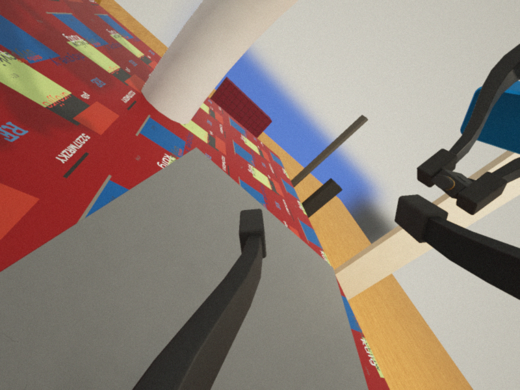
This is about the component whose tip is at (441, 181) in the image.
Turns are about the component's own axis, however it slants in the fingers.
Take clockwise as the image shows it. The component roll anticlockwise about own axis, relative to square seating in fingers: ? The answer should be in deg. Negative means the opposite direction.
-8
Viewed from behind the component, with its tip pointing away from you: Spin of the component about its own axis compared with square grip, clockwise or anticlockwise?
anticlockwise
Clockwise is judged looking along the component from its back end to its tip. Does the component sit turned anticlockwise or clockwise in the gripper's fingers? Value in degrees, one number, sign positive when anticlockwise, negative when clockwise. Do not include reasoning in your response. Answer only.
8
